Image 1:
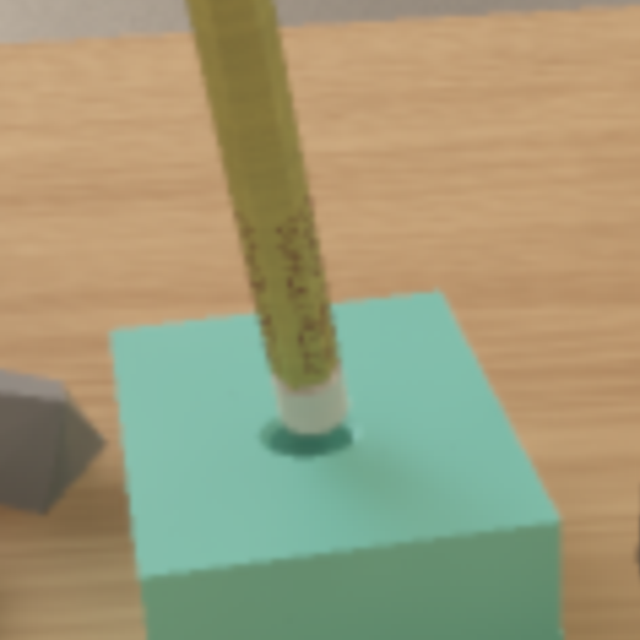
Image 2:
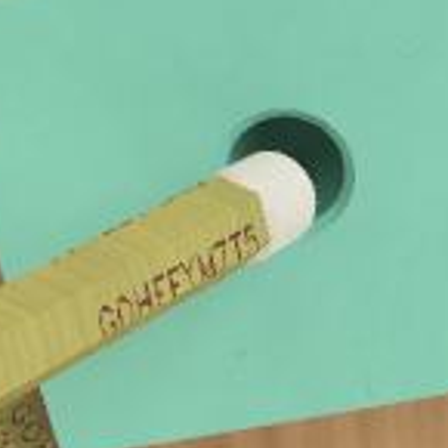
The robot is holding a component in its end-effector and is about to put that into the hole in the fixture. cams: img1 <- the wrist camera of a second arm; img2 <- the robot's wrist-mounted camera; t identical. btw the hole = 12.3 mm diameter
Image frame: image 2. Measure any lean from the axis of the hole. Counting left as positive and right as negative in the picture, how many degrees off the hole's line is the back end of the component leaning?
20.7°

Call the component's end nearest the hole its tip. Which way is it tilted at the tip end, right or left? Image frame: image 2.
right
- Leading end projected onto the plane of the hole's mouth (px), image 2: (281, 184)
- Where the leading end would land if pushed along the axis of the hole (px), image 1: (316, 433)

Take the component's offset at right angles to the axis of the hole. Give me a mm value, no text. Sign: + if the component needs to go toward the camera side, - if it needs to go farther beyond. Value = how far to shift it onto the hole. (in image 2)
1.0

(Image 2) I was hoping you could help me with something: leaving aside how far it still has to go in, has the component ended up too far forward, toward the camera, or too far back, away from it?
back
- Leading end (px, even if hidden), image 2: (276, 195)
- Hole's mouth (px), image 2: (283, 176)
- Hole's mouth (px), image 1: (309, 432)

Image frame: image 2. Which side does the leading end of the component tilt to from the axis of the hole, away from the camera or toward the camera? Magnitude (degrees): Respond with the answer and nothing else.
Toward, 5.7°

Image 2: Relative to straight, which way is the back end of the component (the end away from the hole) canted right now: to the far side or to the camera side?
Far side
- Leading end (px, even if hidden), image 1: (314, 412)
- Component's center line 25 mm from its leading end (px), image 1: (288, 285)
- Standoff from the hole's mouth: 3.3 mm
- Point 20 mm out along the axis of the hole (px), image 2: (255, 243)
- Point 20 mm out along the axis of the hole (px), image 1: (299, 303)
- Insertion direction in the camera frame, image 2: [0.35, -0.44, 0.83]
